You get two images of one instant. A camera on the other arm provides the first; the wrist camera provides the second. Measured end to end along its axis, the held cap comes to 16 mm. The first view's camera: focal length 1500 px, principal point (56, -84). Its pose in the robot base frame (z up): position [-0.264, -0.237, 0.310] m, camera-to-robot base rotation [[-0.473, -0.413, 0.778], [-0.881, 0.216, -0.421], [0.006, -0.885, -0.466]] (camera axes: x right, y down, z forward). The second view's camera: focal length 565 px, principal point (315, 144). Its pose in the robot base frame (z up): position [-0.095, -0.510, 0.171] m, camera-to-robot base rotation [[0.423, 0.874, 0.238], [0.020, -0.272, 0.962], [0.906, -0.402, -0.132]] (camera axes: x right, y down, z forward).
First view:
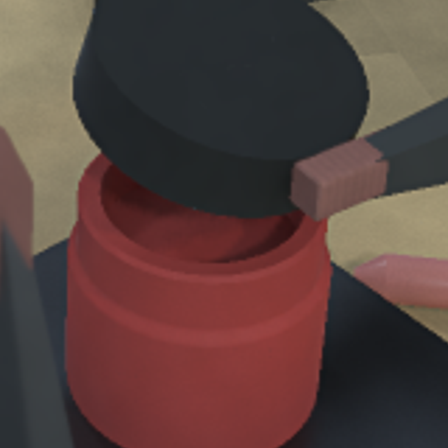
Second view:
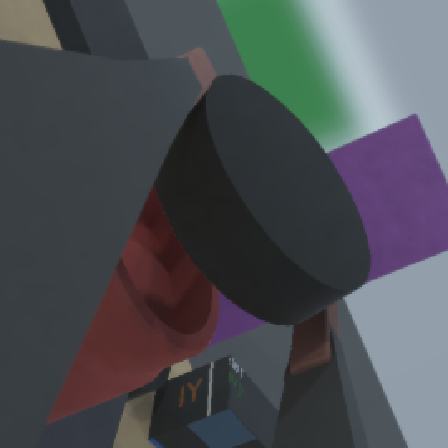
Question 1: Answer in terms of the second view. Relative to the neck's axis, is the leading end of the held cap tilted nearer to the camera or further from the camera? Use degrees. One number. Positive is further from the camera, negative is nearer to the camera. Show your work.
Leading end at (244, 212)
10 mm back along its center line: (275, 190)
If it were straight, that would be at (281, 196)
The difference has a component of 1.9 px nearer to the camera
At about 0.96 px/mm, that's 1.9 / 0.96 = 2.0 mm
Its tail end leans asin(2.0 / 10) = 12° that way, so its leading end points further from the camera
Answer: 12
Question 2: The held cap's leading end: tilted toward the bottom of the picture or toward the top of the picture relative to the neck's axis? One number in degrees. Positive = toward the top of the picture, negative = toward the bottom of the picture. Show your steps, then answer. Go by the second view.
Leading end at (244, 212)
10 mm back along its center line: (275, 190)
If it were straight, that would be at (281, 196)
The difference has a component of 7.4 px toward the top of the picture
At about 4.27 px/mm, that's 7.4 / 4.27 = 1.7 mm
Its tail end leans asin(1.7 / 10) = 10° that way, so its leading end points toward the bottom of the picture
Answer: -10
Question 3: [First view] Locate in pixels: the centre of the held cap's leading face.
(207, 112)
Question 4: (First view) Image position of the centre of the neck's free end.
(202, 194)
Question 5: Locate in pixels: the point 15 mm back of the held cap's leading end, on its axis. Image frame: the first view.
(229, 58)
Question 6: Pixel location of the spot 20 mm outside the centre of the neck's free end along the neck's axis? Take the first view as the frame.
(207, 116)
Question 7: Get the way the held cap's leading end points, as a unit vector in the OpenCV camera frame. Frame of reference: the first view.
[-0.23, 0.79, 0.57]
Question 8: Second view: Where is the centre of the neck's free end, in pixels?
(167, 245)
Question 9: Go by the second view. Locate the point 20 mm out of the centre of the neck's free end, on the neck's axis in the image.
(240, 214)
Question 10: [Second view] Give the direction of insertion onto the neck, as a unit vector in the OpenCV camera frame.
[-0.91, 0.40, 0.13]
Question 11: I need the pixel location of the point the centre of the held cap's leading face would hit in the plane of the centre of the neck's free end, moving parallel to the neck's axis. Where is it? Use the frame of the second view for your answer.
(167, 245)
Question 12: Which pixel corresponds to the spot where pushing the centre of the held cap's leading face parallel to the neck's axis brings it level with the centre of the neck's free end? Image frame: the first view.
(202, 194)
